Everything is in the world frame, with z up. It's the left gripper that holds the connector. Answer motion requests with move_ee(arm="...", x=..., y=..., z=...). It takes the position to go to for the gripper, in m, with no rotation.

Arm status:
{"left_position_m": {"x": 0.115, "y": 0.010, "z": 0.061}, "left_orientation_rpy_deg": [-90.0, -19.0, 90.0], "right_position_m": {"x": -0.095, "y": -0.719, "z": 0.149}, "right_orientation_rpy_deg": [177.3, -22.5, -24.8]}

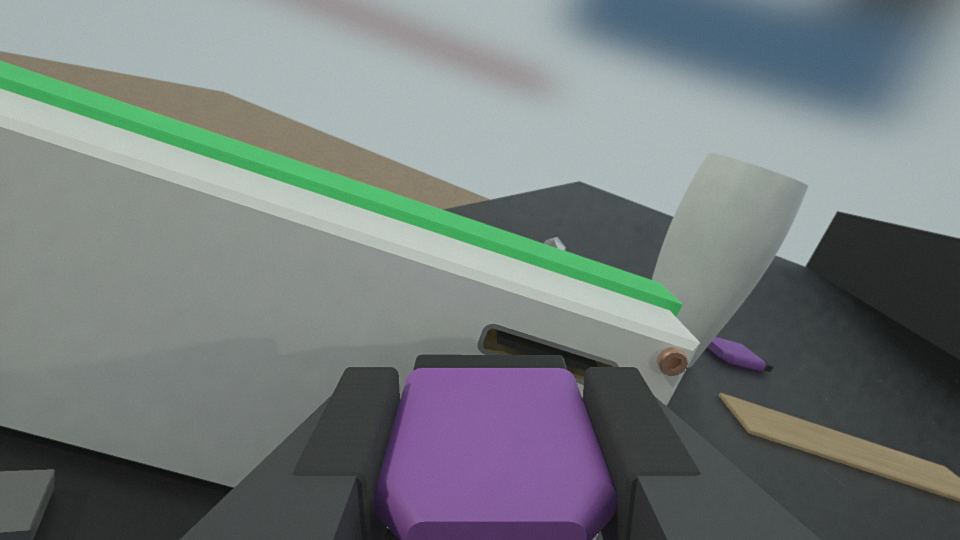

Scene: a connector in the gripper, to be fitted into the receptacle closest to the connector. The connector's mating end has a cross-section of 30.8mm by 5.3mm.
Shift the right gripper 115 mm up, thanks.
move_ee(arm="right", x=-0.095, y=-0.719, z=0.264)
